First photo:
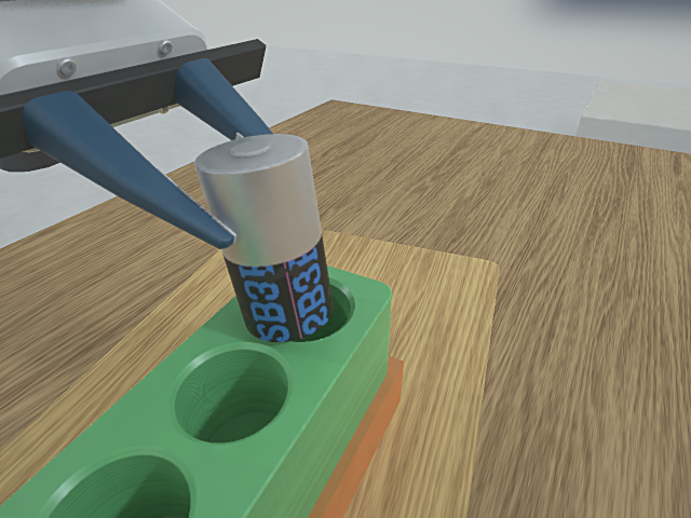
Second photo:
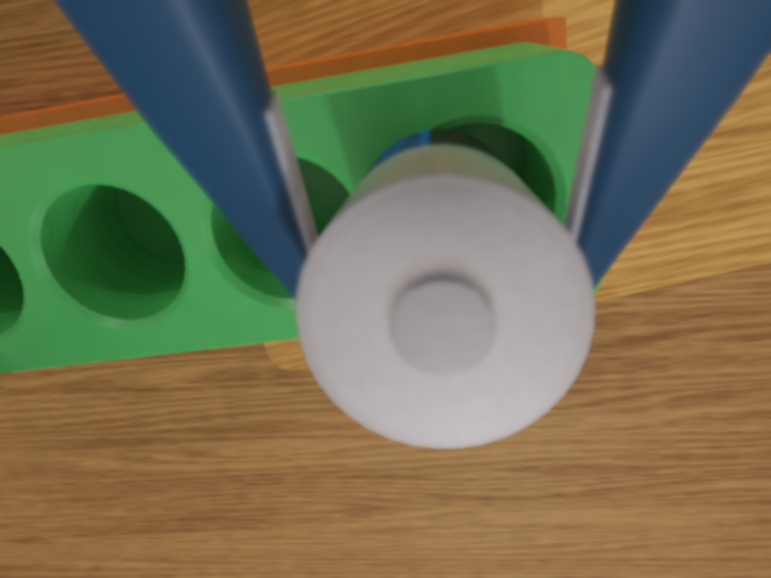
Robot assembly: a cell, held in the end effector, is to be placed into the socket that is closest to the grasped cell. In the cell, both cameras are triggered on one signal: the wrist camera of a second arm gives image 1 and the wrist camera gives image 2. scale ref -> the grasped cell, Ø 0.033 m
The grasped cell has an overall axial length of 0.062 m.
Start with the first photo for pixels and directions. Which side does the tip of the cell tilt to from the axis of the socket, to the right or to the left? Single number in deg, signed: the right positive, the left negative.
4

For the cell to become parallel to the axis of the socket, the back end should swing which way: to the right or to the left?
Right

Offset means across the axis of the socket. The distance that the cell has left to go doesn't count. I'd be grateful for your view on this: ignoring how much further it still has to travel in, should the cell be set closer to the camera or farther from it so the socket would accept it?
farther

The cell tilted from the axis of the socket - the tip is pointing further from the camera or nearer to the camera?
Nearer
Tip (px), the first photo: [289, 311]
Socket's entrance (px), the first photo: [305, 305]
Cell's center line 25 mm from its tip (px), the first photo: [276, 254]
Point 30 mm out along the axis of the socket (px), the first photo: [298, 240]
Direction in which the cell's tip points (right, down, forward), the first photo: [0.10, 0.83, 0.55]
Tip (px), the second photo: [437, 209]
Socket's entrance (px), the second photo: [475, 206]
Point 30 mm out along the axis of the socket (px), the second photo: [490, 260]
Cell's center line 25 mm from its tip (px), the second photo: [438, 239]
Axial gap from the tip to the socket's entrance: 3 mm
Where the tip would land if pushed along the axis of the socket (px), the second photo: [437, 205]
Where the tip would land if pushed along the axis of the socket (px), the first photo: [290, 316]
